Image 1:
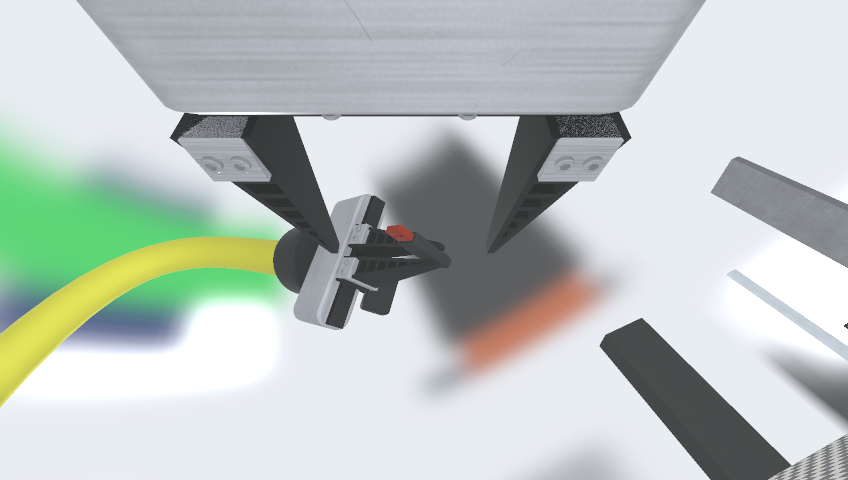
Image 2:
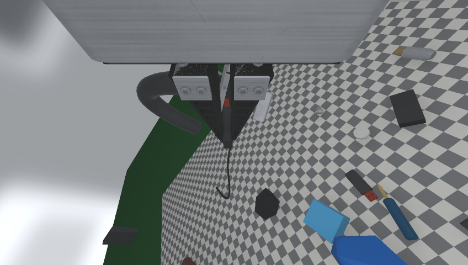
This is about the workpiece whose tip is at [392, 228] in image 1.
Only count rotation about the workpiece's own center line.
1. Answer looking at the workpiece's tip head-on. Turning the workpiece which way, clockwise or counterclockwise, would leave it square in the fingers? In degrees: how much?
counterclockwise, 2 degrees
